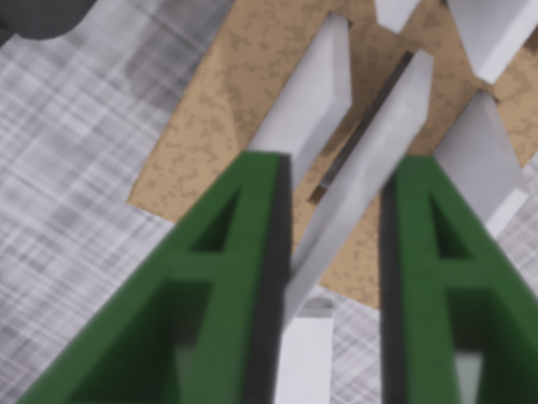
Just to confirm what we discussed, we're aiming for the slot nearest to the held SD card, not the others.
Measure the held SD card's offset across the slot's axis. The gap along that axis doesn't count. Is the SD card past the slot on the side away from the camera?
No

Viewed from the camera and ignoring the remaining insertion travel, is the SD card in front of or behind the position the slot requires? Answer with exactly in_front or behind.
in_front

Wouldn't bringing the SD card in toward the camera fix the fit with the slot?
No

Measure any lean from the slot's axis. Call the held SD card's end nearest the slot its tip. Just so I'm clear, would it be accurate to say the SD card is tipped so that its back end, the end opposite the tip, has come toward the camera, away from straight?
Yes

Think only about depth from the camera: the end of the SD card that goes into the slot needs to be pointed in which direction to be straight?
Toward the camera

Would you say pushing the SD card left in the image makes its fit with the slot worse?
No

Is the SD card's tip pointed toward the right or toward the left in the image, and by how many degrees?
Toward the right, 7.2°

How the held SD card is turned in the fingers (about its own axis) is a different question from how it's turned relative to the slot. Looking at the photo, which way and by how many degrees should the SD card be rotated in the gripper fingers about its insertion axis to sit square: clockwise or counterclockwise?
counterclockwise, 30.3°

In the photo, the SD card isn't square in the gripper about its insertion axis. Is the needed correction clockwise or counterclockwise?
Counterclockwise

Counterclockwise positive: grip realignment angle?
+30.3°
